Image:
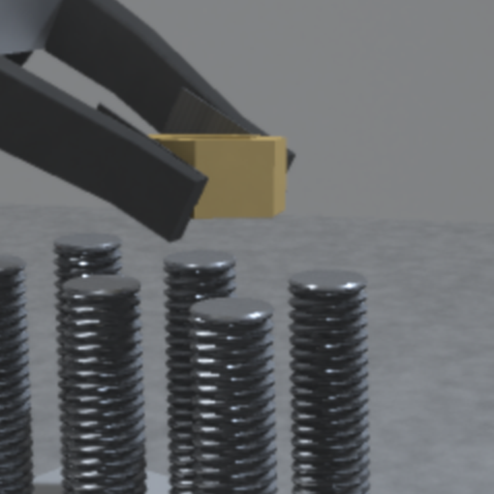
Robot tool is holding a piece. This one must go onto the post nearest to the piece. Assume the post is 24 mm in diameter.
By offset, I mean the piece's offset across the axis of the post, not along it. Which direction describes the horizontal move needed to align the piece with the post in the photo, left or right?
Right

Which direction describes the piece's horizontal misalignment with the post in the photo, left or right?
Left

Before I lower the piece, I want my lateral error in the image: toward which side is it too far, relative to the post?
The left.

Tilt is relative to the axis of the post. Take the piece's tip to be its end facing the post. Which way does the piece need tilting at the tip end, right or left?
Right

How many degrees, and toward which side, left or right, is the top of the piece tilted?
2.1 degrees, right

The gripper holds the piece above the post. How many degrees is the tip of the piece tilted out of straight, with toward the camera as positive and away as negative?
+5.1°

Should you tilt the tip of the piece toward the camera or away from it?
away

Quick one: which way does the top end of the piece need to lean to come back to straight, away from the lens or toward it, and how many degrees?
Toward the lens, 5.1°
